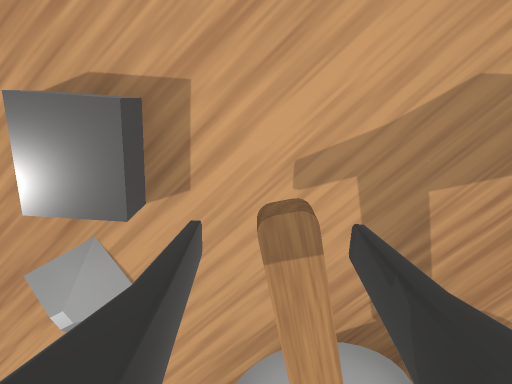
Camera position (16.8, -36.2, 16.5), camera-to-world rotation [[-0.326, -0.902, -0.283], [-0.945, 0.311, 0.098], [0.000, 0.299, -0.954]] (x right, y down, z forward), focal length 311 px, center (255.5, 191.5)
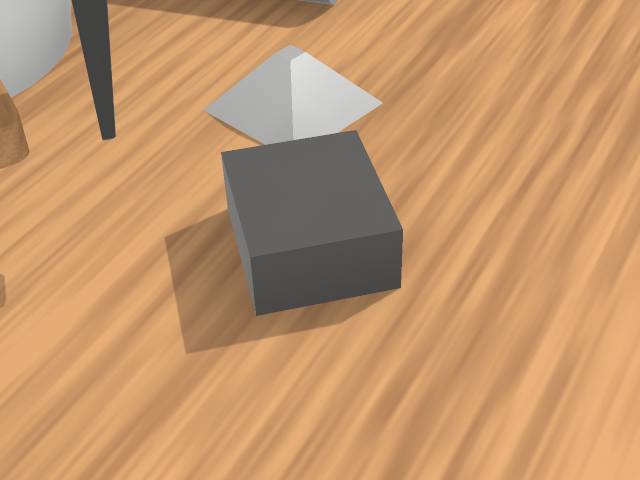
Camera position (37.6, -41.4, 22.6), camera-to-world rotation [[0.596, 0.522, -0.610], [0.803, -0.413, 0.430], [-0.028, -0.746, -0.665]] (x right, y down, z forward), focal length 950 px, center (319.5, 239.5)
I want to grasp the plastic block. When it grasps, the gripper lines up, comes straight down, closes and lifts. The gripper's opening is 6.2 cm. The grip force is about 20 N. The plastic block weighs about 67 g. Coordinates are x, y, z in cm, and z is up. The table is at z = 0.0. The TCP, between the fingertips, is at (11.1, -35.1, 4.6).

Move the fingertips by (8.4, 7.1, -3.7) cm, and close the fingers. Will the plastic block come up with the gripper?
Yes.

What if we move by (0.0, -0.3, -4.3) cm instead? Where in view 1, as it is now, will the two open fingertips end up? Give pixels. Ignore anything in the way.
(220, 201) and (333, 203)
